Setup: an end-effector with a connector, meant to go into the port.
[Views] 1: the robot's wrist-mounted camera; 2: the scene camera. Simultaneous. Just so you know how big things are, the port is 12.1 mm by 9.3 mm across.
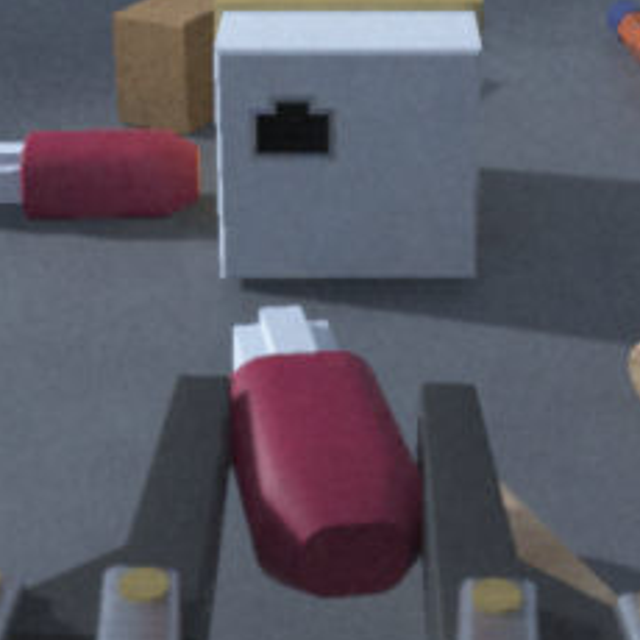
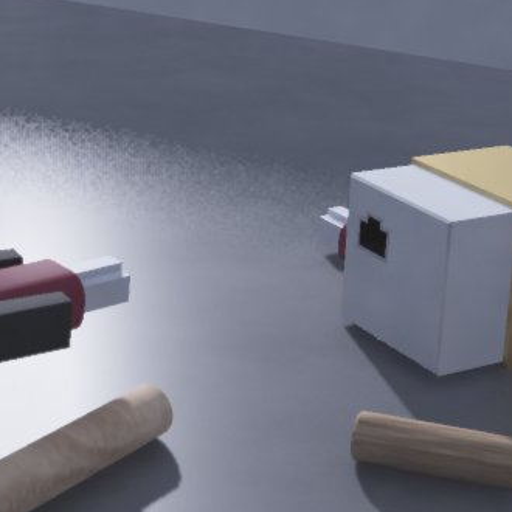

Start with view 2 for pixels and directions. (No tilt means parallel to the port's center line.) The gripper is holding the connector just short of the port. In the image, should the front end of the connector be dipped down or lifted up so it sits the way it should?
down

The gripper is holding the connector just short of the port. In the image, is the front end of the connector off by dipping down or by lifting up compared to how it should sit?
up

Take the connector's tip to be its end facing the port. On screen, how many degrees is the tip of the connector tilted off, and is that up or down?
4.1°, up

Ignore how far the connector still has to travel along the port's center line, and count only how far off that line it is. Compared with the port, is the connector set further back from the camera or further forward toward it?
Further forward

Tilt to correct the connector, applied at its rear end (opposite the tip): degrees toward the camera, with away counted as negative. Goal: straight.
-10.6°
